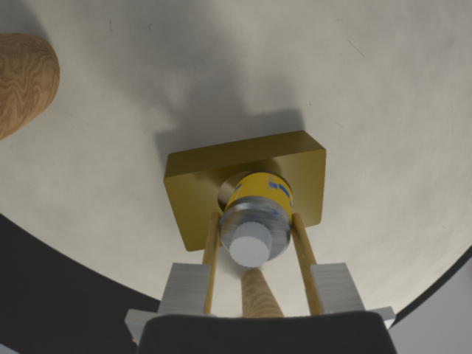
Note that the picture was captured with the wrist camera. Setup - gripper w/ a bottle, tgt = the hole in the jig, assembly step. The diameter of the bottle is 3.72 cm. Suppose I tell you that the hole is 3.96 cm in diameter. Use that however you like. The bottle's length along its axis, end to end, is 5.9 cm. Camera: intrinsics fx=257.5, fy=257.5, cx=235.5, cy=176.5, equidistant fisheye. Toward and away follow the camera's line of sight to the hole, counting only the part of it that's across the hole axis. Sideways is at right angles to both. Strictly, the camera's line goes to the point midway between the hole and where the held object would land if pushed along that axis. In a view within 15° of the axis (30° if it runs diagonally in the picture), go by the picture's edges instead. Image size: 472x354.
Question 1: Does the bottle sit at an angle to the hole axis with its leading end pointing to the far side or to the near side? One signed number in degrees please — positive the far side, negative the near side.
13.7

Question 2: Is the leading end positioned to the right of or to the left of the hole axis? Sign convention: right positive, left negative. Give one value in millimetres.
11.1

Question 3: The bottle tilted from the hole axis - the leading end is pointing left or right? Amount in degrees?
right, 17.6°

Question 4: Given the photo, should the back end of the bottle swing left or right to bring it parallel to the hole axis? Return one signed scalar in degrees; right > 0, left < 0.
17.6

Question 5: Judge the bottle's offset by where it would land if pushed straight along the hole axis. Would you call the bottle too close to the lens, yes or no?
Yes

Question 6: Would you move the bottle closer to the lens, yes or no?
No
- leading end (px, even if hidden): (263, 195)
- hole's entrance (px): (246, 196)
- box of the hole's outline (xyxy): [217, 171, 274, 219]
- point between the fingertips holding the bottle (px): (255, 221)
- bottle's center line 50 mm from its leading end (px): (252, 241)
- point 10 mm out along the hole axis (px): (249, 205)
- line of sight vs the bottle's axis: 27.7°
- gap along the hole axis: 7.4 mm
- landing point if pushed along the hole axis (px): (261, 189)
